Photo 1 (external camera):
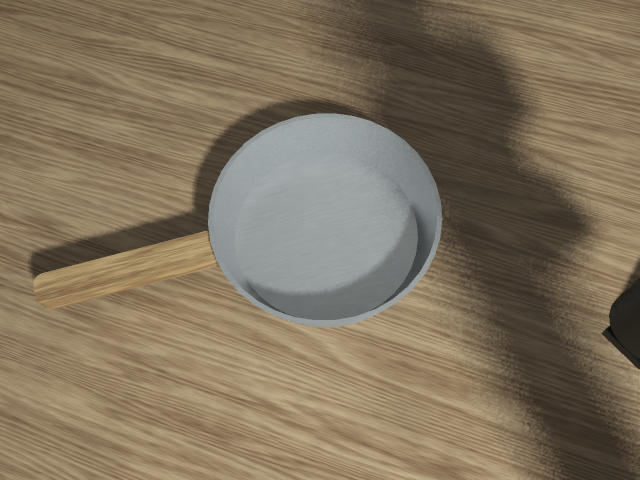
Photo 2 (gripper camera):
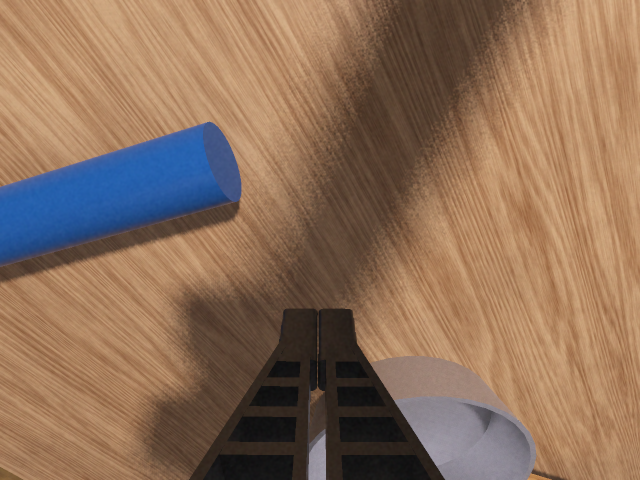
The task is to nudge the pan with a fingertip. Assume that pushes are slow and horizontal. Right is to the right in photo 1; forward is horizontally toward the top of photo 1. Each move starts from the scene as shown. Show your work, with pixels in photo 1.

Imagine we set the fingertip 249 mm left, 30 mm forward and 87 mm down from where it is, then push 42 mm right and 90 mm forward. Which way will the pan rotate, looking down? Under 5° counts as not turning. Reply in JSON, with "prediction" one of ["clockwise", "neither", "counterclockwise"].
Center of mass: [313, 231]
Path: [213, 323] to [275, 206]
Looking along the push, its line passes 36 mm left of the center of mass.
Pushing on the left turns it clockwise.
Answer: {"prediction": "clockwise"}

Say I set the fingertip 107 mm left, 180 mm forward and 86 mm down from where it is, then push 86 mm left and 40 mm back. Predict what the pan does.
Center of mass: [313, 231]
Path: [406, 133] to [296, 181]
Looking along the push, its line passes 46 mm right of the center of mass.
Pushing on the right turns it counterclockwise.
Answer: It slides, and turns counterclockwise by about 30° (seen from above).

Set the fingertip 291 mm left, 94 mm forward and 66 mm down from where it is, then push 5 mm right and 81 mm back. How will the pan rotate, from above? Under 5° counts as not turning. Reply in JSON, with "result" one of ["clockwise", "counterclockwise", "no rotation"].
Center of mass: [313, 231]
Path: [155, 227] to [151, 339]
Looking along the push, its line passes 112 mm right of the center of mass.
Pushing on the right turns it counterclockwise.
Answer: {"result": "counterclockwise"}

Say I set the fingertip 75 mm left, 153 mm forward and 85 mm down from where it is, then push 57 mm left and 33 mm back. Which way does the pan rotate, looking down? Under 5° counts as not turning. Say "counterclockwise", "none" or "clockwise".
Center of mass: [313, 231]
Path: [451, 162] to [377, 202]
Looking along the push, its line passes 2 mm left of the center of mass.
That leaves almost no lever to turn it.
Answer: none

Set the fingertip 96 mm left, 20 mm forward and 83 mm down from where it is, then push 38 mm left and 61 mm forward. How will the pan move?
Center of mass: [313, 231]
Path: [436, 333] to [377, 250]
Looking along the push, its line passes 31 mm right of the center of mass.
Pushing on the right turns it counterclockwise.
Answer: It slides, and turns counterclockwise by about 10° (seen from above).
